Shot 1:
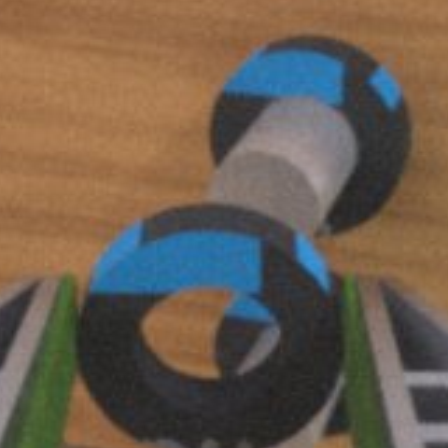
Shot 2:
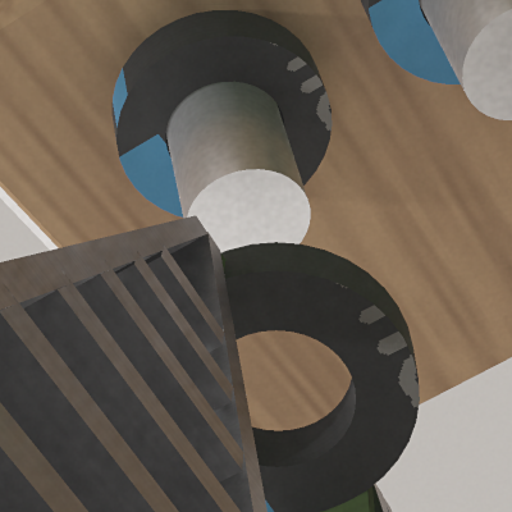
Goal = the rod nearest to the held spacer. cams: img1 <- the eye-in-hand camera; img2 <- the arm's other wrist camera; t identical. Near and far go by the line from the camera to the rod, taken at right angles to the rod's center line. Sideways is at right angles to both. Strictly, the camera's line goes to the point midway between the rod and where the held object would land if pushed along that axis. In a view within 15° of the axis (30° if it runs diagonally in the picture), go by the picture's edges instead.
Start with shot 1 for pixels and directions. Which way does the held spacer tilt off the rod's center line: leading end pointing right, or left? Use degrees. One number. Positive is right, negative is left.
-15
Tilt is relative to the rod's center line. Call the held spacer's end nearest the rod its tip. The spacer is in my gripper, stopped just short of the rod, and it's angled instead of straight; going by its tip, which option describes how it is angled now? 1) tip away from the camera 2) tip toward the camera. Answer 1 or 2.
1
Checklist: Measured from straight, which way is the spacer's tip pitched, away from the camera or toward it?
The tip is pitched 11° away from the camera.
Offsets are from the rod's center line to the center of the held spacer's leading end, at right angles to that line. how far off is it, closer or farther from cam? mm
closer, 1.2 mm
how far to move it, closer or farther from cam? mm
farther, 1.2 mm
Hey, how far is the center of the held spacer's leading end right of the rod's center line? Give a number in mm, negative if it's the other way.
2.0
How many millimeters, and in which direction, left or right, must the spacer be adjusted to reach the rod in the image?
2.0 mm, left
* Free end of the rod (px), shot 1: (263, 205)
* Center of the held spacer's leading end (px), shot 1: (211, 318)
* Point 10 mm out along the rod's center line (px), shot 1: (232, 249)
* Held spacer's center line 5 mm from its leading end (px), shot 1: (210, 347)
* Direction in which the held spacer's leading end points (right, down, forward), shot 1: [0.00, -0.50, 0.87]
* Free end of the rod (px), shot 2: (248, 221)
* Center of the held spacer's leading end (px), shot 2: (277, 366)
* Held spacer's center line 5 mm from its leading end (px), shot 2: (276, 396)
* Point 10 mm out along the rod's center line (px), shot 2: (266, 286)
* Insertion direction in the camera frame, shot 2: [-0.18, -0.69, 0.70]
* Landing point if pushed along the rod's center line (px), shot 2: (236, 206)
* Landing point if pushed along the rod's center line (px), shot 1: (283, 208)
